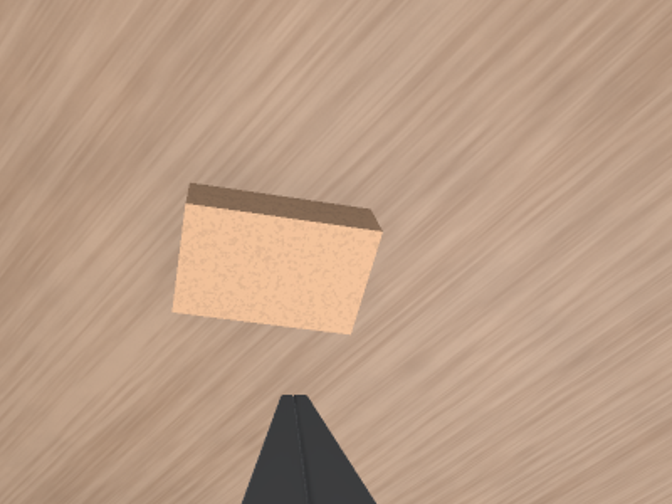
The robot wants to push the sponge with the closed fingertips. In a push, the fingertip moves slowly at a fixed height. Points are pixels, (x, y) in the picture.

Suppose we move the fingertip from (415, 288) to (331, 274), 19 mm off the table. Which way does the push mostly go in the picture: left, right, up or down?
left

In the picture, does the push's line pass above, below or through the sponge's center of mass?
Through it

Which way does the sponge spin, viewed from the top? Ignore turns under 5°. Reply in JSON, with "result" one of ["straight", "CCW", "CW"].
{"result": "straight"}
